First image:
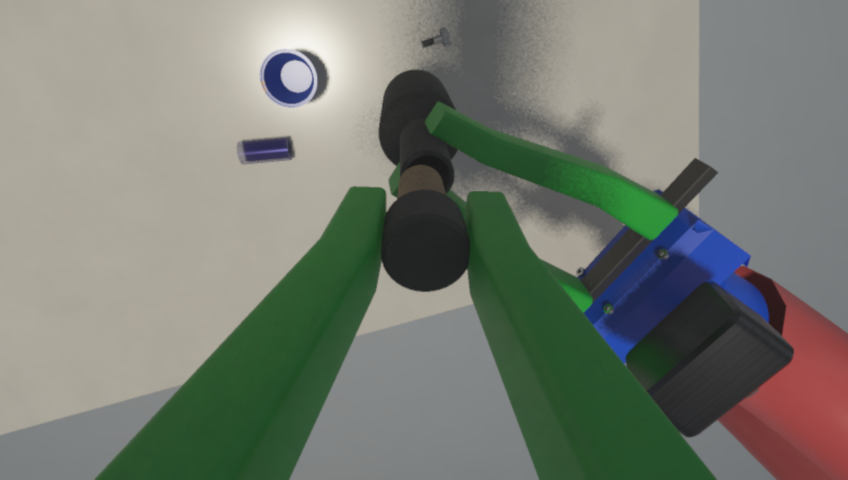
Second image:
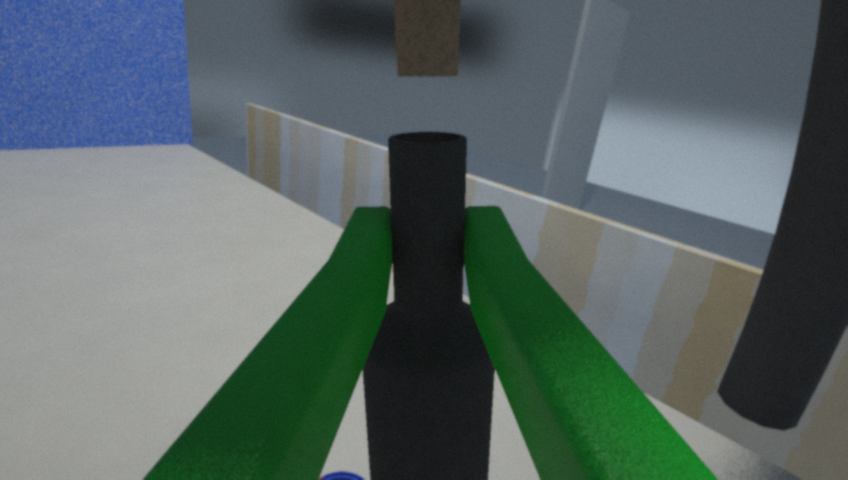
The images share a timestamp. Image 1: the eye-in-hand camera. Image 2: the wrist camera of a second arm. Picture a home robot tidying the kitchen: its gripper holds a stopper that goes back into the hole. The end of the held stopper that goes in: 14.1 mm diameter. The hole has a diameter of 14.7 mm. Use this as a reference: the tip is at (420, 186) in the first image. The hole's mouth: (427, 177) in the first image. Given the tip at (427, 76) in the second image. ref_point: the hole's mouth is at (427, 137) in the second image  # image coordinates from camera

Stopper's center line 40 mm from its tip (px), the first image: (426, 253)
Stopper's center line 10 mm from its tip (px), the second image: (427, 26)
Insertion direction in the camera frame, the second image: [0.00, 0.93, 0.37]
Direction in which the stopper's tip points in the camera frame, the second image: [0.01, 0.94, 0.35]
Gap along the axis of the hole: 12.7 mm
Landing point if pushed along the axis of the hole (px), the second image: (427, 134)
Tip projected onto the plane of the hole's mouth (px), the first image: (418, 171)

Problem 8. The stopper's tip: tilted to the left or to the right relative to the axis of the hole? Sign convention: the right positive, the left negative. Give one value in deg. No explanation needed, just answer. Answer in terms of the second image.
0.1

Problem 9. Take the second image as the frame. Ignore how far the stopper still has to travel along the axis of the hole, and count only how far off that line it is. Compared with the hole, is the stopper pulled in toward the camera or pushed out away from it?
Pushed out

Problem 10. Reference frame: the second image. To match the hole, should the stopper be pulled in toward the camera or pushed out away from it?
Pulled in

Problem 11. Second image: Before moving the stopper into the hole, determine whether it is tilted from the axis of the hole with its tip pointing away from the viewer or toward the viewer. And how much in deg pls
Toward, 0.8°

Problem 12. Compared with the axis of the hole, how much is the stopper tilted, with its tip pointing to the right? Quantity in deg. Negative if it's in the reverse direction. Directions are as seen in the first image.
0.7
